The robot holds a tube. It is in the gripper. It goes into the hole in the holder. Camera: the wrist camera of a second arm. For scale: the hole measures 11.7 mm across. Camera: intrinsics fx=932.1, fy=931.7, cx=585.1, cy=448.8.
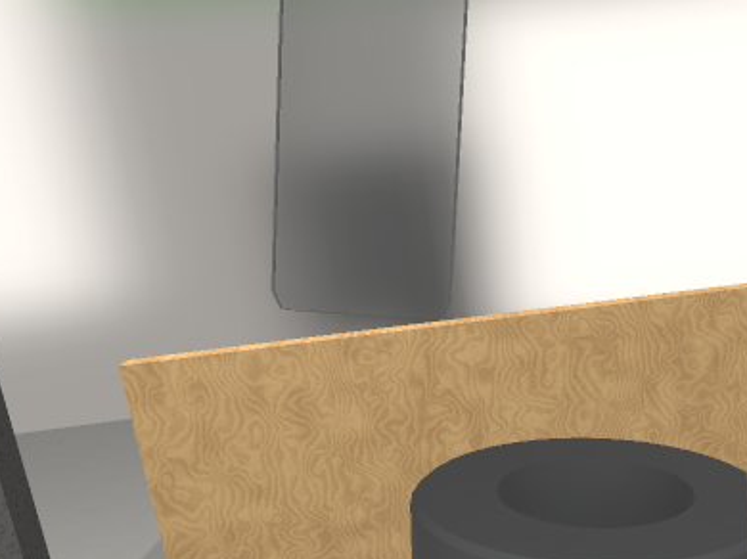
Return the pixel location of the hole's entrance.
(595,489)
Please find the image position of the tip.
(362,315)
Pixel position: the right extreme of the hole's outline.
(692,488)
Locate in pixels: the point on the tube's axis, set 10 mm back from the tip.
(370,135)
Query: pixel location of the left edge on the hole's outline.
(496,490)
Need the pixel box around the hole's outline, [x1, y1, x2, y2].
[497, 458, 694, 528]
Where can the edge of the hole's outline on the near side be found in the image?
(608,528)
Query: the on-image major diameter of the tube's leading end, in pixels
162 px
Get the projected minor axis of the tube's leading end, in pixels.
3 px
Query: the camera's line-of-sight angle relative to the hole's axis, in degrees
70°
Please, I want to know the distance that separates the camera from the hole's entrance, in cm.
5.5 cm
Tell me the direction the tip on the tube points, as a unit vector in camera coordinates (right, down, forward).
[-0.07, 0.99, 0.13]
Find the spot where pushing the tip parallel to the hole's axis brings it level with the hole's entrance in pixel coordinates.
(369,473)
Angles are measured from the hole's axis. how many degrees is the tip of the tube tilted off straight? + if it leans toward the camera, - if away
+10°
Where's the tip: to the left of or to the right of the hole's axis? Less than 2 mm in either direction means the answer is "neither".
Left
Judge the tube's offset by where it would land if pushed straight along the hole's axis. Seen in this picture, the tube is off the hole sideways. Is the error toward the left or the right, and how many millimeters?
Toward the left, 13.4 mm
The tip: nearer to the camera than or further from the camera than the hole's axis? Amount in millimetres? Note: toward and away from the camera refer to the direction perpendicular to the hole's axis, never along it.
Further, 3.3 mm
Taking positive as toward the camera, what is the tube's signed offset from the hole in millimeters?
-3.3 mm
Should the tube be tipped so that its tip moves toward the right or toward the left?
Its tip should move toward the right.
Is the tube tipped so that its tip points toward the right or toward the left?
Its tip points toward the left.
